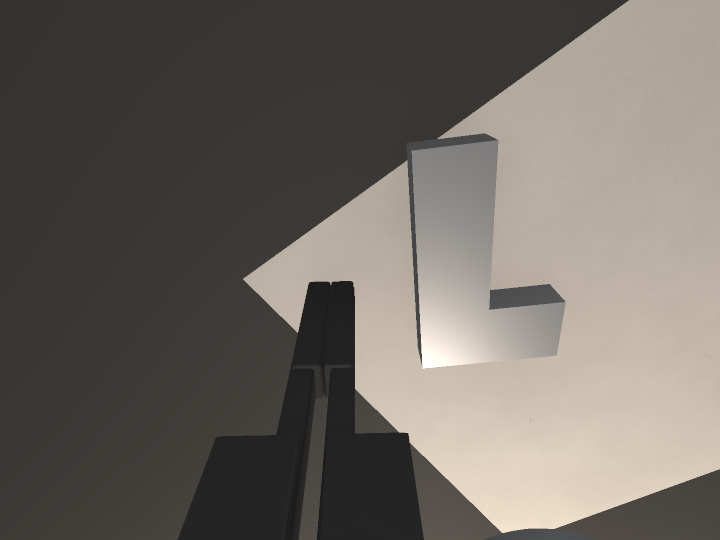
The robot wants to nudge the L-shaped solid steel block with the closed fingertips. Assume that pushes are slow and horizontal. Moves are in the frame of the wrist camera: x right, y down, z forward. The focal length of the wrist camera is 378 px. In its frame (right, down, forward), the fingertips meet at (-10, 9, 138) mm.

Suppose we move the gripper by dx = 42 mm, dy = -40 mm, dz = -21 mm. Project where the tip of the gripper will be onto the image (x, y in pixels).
(462, 172)

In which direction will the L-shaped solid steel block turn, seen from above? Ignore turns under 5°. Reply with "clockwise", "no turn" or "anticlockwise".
clockwise

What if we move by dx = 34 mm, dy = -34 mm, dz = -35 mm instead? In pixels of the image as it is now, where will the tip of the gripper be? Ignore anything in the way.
(445, 181)
